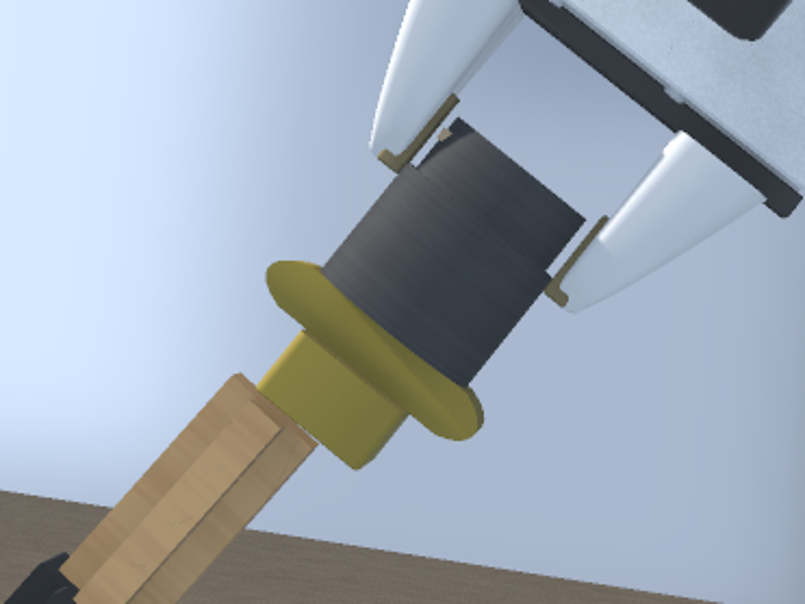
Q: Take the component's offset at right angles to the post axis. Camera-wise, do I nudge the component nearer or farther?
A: farther
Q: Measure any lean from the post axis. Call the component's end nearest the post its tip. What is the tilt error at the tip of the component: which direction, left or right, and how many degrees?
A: Right, 3°
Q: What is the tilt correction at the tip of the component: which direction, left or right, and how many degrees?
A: Left, 3°
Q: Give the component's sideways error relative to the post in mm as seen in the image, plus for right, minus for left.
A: +9 mm
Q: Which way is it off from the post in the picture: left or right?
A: Right
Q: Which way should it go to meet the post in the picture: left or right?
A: Left
